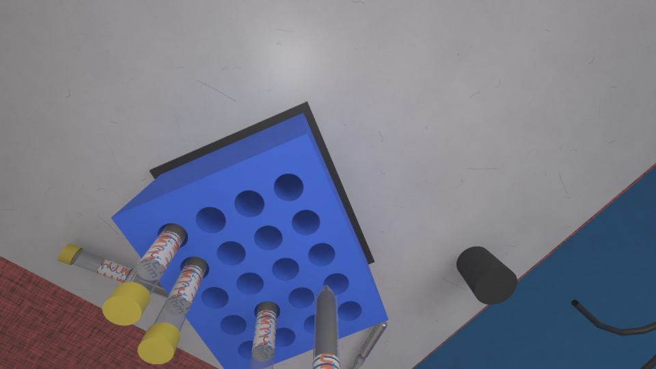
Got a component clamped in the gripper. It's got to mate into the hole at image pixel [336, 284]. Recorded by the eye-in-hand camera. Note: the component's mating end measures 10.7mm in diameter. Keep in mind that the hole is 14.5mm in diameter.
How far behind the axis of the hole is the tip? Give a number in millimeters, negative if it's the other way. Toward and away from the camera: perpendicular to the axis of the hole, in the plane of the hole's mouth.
-6

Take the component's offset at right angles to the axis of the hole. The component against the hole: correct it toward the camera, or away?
away

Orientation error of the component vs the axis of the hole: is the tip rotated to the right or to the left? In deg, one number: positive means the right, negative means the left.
5

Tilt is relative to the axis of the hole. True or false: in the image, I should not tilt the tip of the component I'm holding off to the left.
False

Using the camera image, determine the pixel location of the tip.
(326, 287)

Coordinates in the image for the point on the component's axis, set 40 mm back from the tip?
(326, 348)

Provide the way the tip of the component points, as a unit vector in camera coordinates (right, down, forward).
[0.00, -0.36, 0.93]

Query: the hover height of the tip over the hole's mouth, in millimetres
9 mm

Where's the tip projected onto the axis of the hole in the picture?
(338, 294)

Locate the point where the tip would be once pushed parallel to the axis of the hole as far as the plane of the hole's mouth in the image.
(324, 276)
